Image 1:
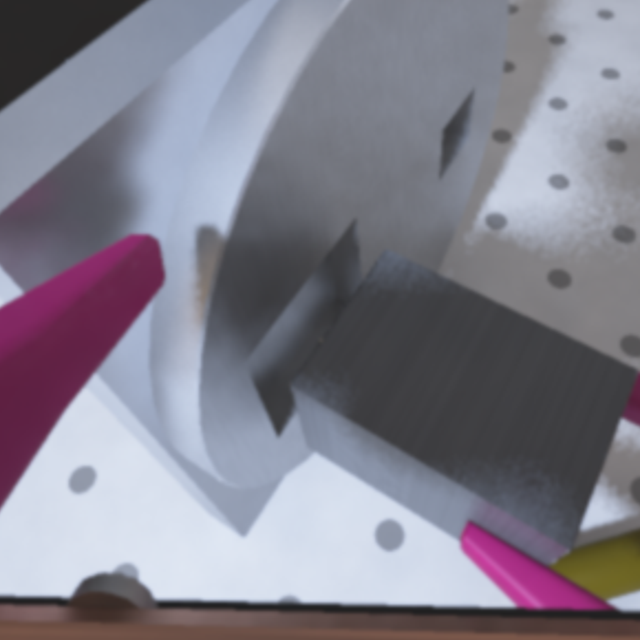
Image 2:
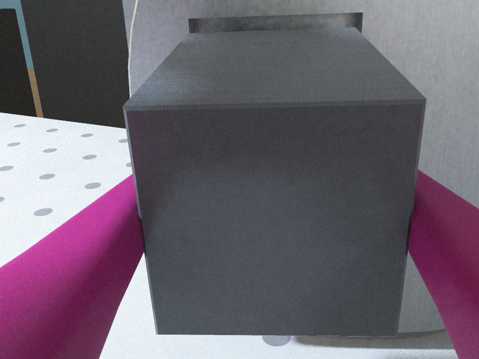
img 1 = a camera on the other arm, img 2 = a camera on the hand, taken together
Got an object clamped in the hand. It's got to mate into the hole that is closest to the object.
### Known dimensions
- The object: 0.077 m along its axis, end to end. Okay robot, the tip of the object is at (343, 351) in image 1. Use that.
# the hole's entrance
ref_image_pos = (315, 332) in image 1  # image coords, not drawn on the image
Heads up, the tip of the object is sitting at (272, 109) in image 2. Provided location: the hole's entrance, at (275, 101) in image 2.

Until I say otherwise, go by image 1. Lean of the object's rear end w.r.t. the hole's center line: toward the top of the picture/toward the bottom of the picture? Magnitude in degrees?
down, 1.0°

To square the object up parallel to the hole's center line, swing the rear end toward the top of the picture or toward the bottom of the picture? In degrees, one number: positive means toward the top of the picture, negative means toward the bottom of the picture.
1.0

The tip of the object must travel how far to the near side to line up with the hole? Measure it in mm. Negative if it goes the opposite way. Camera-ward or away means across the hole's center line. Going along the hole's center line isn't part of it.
-0.5

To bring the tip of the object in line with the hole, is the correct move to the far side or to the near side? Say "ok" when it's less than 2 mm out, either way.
ok

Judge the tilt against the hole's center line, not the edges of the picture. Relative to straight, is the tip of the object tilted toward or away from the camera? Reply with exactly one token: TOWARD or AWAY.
TOWARD

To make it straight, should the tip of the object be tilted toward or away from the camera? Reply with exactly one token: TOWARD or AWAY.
AWAY

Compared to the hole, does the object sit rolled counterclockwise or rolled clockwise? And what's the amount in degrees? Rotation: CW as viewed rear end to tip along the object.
0.0°
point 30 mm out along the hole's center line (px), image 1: (397, 375)
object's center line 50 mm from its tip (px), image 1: (489, 431)
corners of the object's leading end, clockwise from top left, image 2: (191, 34), (352, 29), (344, 176), (202, 178)
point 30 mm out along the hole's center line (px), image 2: (276, 126)
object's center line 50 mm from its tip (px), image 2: (272, 173)
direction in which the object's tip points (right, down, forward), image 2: [0.06, -0.43, 0.90]
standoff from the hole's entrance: 11.3 mm
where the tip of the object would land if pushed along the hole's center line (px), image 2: (271, 101)
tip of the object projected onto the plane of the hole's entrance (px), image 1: (313, 335)
